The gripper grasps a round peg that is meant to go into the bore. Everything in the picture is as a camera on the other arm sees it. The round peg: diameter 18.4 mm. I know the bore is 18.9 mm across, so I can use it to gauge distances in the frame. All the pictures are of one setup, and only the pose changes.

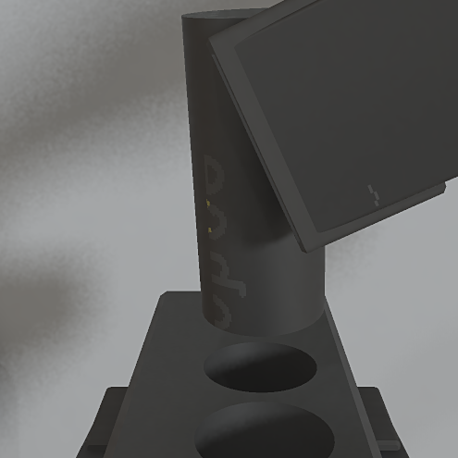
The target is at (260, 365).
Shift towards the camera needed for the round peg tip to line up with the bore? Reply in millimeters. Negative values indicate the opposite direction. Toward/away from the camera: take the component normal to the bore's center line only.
-6.5
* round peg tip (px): (262, 305)

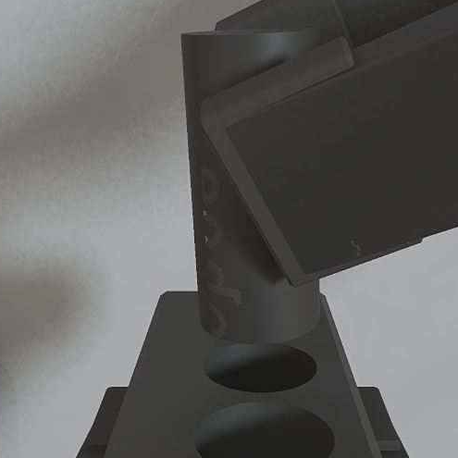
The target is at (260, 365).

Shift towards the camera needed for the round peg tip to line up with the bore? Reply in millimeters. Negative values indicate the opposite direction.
-5.0
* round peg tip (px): (259, 315)

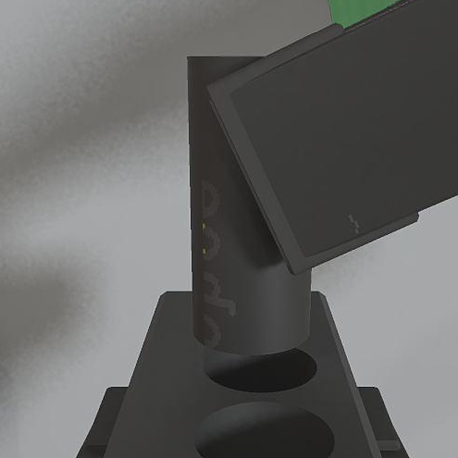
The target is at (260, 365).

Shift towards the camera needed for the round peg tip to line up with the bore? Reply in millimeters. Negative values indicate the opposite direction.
-2.8
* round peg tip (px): (251, 329)

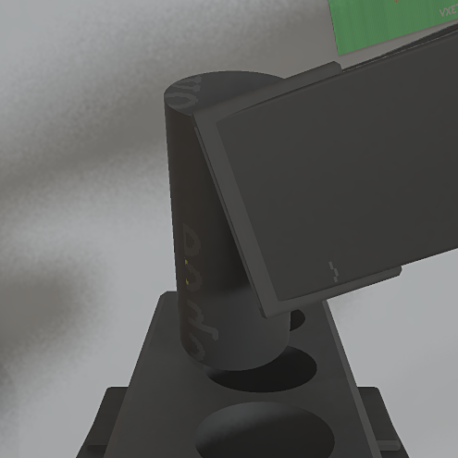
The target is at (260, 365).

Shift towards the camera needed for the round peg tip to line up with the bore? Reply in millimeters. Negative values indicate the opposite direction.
2.9
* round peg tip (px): (234, 332)

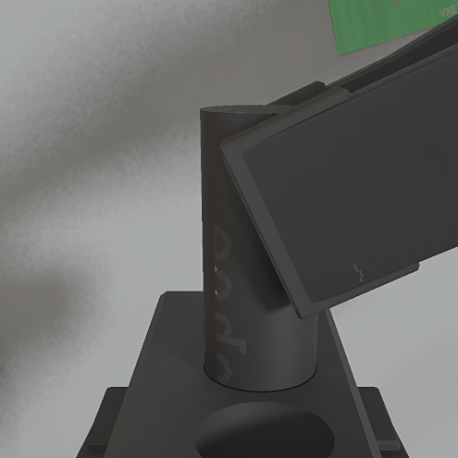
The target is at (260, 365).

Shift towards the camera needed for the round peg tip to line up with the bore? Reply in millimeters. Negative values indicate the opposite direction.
0.0
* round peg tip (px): (260, 364)

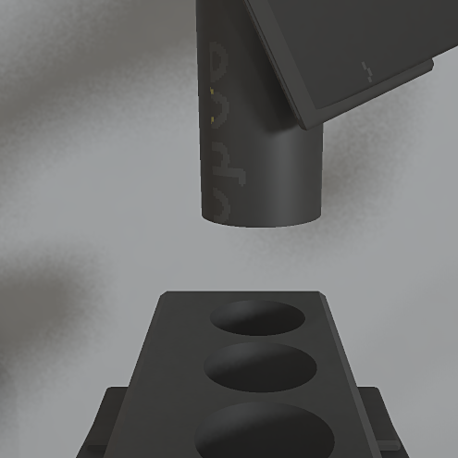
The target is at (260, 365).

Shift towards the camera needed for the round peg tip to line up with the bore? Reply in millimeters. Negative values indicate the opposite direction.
0.0
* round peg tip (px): (261, 213)

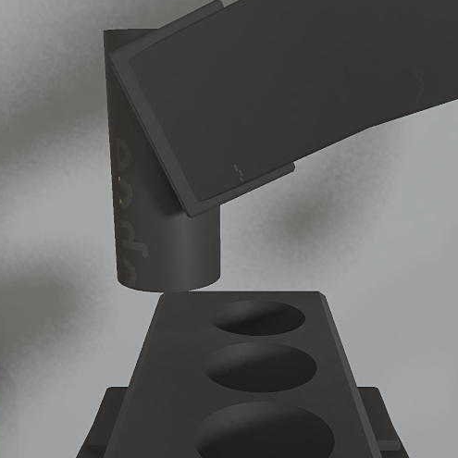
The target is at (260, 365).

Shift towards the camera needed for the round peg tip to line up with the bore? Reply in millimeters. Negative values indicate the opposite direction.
13.6
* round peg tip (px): (169, 275)
